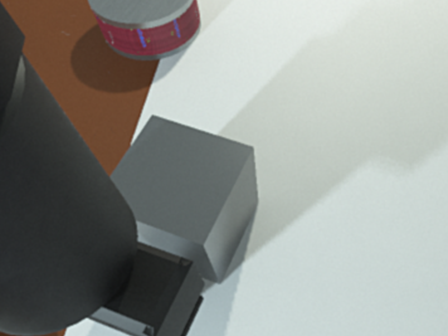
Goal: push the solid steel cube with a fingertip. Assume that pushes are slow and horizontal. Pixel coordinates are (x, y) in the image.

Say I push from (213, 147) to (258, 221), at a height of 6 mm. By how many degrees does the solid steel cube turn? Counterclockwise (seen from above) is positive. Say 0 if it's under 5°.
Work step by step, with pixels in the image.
In the image, it goes mostly down.
The center of mass is at (187, 203). Projected to the push's height, it's at (195, 221).
The push's line passes right of the center of mass.
Pushing down, right of the center of mass, turns it clockwise.
Answer: -26
